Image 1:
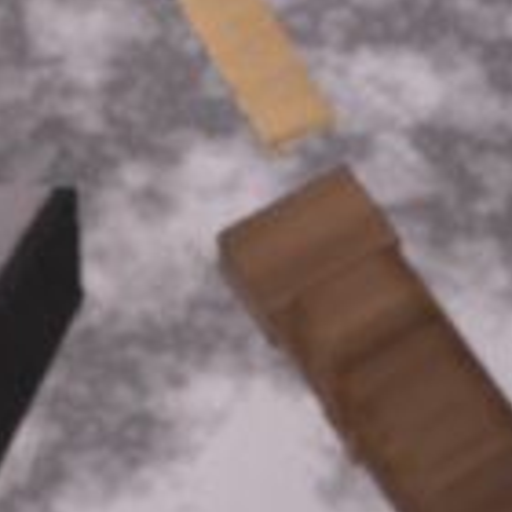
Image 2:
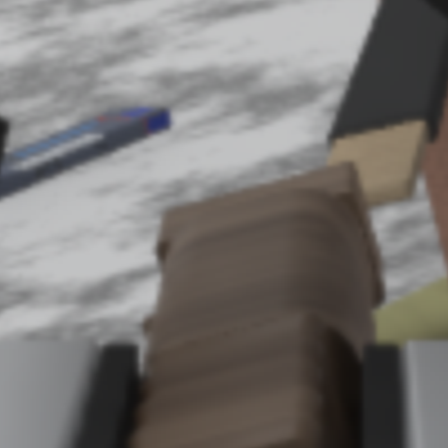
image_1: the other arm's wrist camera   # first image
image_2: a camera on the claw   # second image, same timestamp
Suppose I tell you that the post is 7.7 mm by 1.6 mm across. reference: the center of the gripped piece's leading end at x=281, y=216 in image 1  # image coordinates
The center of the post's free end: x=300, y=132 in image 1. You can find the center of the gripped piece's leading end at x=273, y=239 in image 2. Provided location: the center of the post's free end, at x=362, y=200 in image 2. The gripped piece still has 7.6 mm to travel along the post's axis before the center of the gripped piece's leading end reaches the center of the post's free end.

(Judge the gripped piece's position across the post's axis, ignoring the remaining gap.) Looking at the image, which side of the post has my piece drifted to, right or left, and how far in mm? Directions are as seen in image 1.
Left, 6 mm
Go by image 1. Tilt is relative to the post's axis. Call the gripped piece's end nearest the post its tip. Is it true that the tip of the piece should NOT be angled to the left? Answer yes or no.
yes
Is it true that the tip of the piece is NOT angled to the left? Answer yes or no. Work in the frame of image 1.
no
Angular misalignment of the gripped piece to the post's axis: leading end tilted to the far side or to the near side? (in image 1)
Near side
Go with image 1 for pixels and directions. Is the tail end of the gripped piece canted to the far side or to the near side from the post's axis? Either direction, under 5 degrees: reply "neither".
neither
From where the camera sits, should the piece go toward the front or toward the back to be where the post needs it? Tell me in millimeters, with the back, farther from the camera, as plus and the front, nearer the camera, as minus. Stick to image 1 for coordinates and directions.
+2 mm
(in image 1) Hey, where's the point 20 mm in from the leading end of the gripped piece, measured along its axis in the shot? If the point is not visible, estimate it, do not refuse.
x=393, y=374
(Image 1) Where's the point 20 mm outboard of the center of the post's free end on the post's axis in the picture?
x=397, y=292
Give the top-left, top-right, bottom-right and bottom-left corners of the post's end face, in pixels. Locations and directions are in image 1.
x=266, y=144, x=334, y=113, x=334, y=121, x=266, y=152
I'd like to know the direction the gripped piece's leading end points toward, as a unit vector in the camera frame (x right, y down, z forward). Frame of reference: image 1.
[-0.56, -0.76, 0.33]
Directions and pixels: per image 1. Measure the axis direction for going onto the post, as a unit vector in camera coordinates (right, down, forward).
[-0.49, -0.79, 0.36]
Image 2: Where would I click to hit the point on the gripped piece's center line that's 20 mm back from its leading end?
x=266, y=312
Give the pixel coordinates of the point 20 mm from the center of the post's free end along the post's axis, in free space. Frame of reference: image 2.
x=340, y=271
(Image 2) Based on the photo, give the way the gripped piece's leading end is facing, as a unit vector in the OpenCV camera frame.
[0.00, -0.31, 0.95]
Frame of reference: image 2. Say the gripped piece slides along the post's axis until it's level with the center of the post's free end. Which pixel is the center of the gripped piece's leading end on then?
x=283, y=214
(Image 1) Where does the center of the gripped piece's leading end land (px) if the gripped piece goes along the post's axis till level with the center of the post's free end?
x=245, y=155
